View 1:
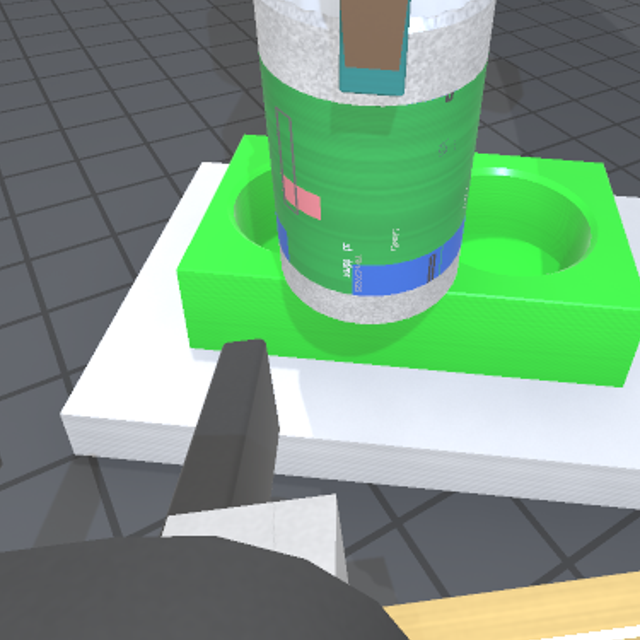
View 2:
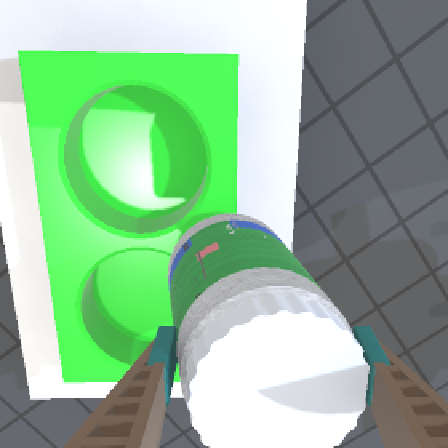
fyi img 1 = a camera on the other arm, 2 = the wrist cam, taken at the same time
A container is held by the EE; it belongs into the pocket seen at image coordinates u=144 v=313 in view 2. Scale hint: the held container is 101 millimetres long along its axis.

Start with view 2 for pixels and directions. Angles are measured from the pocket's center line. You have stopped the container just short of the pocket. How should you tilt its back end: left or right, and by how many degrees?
Left, 6°
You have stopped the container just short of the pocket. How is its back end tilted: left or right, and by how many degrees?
Right, 6°
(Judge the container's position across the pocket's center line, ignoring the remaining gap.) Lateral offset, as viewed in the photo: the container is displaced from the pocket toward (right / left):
Right
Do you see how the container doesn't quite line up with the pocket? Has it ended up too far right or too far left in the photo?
It's ended up too far right.
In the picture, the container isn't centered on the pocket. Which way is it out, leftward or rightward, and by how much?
Rightward, 34.5 mm
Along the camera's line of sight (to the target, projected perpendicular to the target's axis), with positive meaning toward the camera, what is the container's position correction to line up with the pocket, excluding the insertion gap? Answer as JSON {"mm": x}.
{"mm": -26.4}
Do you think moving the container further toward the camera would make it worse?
Yes
